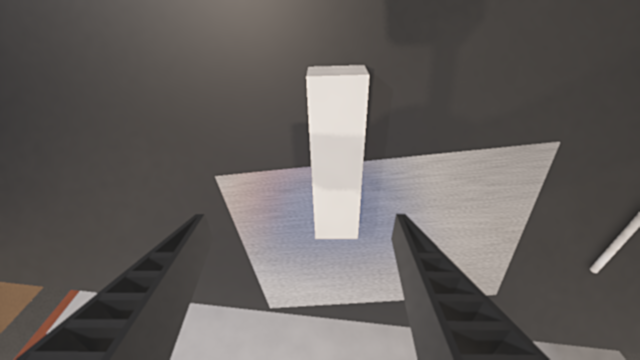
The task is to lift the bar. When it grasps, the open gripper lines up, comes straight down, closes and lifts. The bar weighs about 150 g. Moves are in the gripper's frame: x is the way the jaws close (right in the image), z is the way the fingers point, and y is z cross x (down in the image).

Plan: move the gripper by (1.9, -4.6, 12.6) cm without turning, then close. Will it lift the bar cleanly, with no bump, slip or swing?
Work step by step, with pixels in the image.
Open fingertips: (281, 48) and (393, 47)
Their height above the table: 0.4 cm
Way in: clear.
Between the pads: nothing. They close 0.5 cm to the side of it.
Answer: No

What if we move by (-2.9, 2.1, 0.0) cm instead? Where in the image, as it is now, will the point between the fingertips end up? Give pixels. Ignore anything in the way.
(240, 259)

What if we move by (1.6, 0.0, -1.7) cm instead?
(341, 260)

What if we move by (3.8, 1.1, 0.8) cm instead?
(384, 230)

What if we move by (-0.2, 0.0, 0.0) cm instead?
(294, 226)

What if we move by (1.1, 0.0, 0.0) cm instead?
(326, 226)

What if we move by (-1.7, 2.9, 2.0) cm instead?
(274, 237)

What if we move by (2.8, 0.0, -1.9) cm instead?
(373, 264)

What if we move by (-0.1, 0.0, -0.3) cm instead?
(297, 231)
